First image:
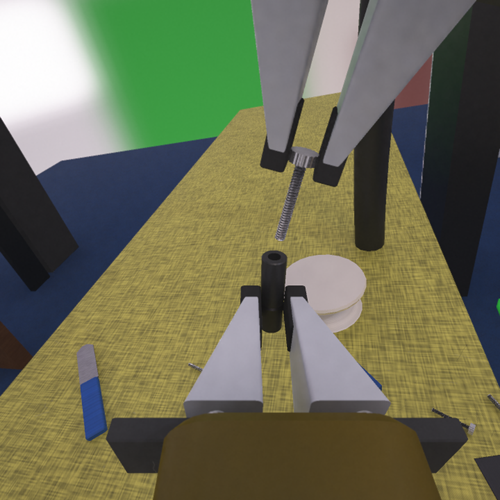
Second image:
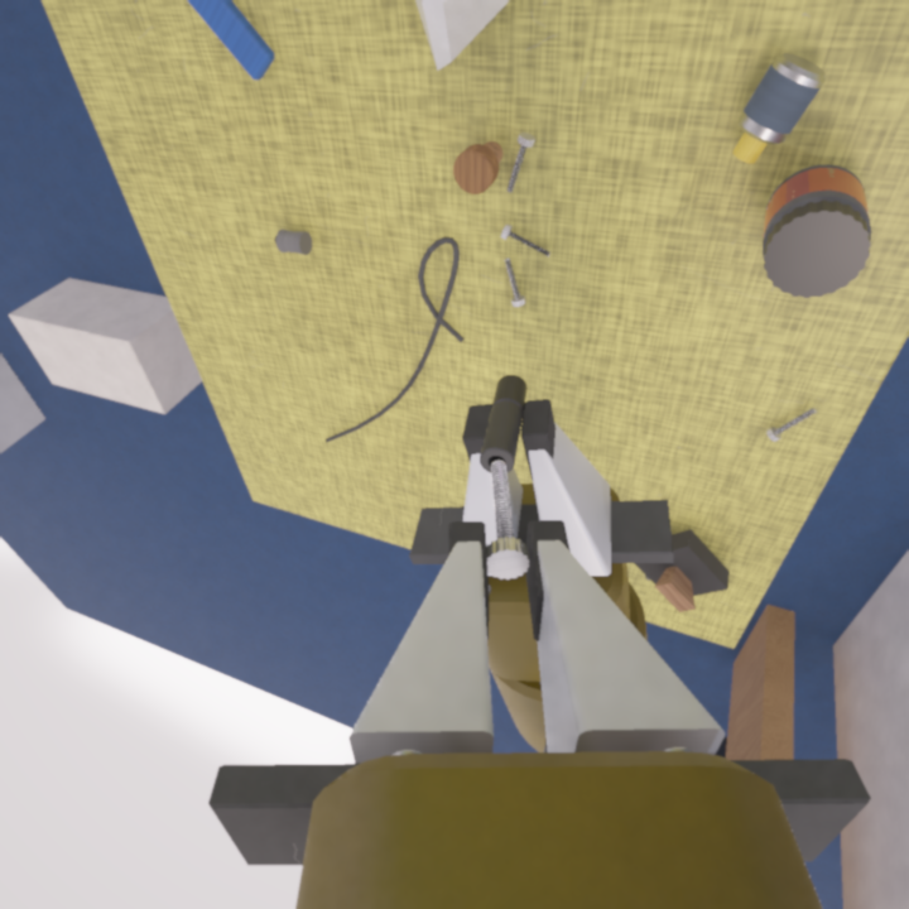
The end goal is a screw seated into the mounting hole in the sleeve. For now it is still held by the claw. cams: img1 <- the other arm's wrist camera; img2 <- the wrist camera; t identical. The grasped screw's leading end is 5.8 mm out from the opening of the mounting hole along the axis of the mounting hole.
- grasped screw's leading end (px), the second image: (498, 465)
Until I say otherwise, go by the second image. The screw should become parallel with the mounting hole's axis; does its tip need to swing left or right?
right
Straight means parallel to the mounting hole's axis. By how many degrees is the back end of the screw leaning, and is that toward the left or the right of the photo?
10°, toward the right.
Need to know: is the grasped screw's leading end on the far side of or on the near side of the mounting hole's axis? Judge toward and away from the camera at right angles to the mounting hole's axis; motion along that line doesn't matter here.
near side
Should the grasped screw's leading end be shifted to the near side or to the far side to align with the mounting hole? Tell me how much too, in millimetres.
4.2 mm to the far side
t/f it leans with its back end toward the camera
true
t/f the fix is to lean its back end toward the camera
false
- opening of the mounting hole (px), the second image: (496, 462)
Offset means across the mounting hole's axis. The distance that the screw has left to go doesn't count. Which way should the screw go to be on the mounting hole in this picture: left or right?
left
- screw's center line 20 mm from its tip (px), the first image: (293, 190)
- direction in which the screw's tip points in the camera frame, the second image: [0.00, -0.62, 0.78]
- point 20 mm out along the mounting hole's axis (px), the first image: (277, 208)
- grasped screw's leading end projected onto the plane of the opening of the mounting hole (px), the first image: (278, 251)
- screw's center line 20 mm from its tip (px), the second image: (503, 520)
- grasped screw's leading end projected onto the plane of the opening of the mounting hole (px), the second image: (501, 451)
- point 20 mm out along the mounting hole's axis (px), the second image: (486, 515)
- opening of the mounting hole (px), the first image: (274, 256)
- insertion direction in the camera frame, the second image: [0.19, -0.64, 0.74]
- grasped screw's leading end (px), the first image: (279, 238)
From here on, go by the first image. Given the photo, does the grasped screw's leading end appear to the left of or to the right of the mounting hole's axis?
right
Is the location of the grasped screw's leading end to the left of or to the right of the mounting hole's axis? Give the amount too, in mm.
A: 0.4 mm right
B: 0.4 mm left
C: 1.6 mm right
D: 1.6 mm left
C
